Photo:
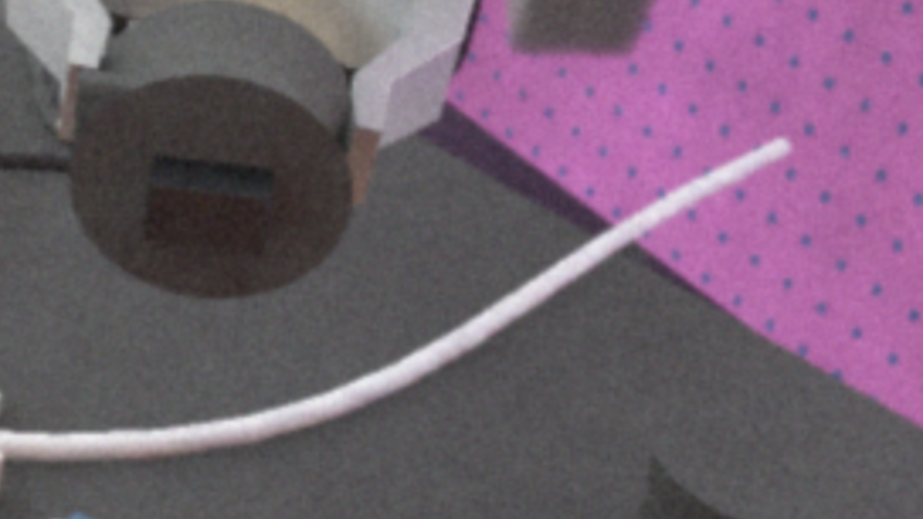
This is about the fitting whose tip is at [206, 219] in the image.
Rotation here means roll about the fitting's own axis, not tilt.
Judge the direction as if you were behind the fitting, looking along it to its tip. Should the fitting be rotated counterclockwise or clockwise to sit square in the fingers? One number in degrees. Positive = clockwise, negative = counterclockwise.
-6
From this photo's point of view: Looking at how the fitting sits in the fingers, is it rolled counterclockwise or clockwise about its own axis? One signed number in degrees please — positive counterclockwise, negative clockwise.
6
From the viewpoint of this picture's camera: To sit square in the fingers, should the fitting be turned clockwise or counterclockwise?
Clockwise
